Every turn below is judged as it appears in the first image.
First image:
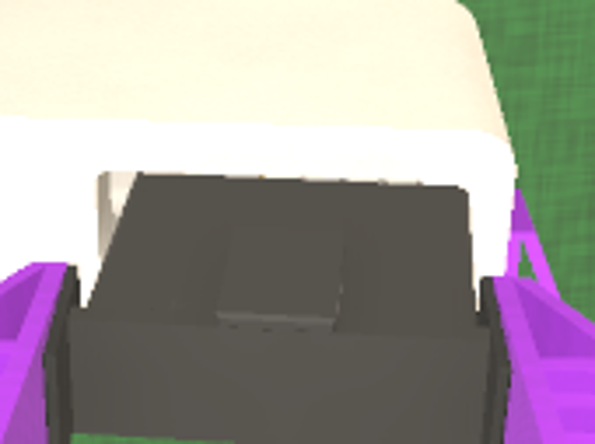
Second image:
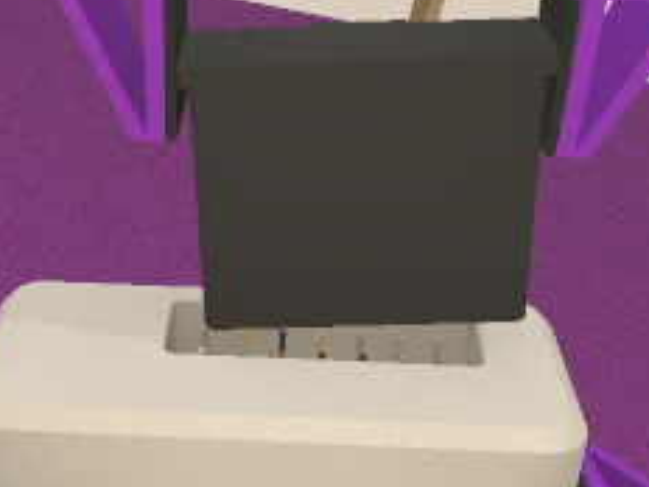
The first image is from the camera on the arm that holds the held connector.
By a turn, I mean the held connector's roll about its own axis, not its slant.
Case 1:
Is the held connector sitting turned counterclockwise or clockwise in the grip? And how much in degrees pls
1.1° counterclockwise

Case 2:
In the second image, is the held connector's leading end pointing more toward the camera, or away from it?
Away
